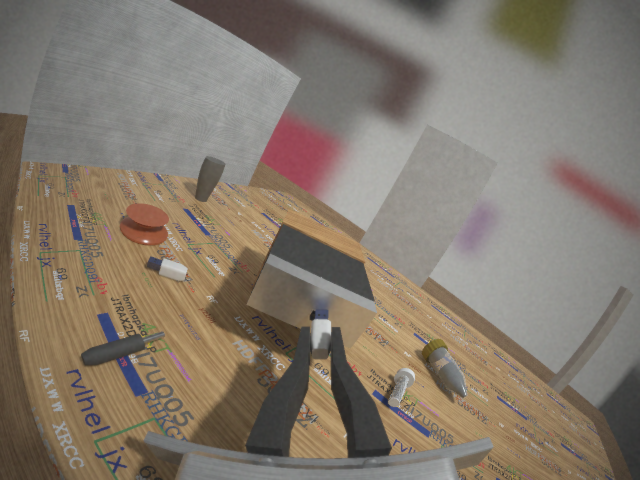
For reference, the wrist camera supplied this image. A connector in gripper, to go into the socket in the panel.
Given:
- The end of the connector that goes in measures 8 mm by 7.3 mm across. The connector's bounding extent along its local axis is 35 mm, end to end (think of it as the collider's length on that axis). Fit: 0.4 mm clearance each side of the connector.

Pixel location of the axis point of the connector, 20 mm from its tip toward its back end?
[320, 335]
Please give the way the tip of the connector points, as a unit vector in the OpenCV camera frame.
[0.04, -0.44, 0.90]
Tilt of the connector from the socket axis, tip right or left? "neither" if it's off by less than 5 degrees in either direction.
neither
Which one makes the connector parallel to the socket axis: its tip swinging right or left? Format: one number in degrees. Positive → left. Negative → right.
1.3
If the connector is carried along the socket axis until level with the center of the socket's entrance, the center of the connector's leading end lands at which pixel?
[322, 313]
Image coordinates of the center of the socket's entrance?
[316, 317]
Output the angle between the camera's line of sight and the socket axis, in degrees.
35.7 degrees
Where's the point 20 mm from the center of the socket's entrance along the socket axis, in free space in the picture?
[315, 336]
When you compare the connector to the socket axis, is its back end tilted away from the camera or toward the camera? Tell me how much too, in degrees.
Away, 6.1 degrees
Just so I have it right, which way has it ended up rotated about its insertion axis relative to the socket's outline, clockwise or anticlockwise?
Anticlockwise
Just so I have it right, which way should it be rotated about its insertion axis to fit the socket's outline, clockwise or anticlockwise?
Clockwise
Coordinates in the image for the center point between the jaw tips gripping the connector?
[320, 341]
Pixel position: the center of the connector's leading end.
[322, 313]
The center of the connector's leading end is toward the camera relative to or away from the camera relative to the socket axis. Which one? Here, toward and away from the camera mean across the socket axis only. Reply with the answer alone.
Toward
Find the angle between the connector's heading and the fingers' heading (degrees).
6.2 degrees
